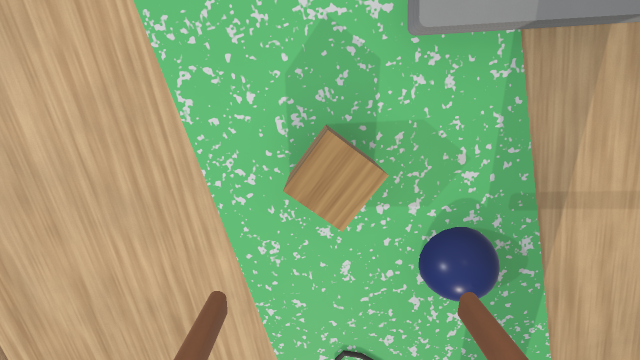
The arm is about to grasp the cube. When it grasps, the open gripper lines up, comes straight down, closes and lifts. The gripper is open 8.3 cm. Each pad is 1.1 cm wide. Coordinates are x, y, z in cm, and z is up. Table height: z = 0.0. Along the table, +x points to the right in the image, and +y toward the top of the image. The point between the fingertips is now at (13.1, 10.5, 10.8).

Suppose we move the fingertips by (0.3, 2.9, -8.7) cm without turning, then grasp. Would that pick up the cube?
Yes.

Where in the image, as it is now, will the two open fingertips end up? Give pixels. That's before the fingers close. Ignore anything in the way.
(270, 169) and (403, 170)

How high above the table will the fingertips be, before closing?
2.1 cm
